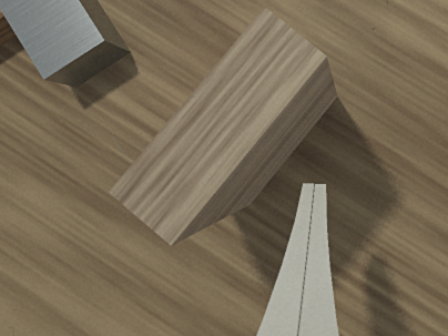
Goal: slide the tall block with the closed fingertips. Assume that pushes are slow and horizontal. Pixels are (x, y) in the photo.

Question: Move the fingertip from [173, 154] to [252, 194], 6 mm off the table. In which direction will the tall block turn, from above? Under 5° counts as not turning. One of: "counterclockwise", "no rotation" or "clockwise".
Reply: counterclockwise

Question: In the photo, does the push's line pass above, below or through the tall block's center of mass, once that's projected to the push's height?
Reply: Below it

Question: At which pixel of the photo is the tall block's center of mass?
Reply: [255, 130]

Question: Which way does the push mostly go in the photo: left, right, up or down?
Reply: right
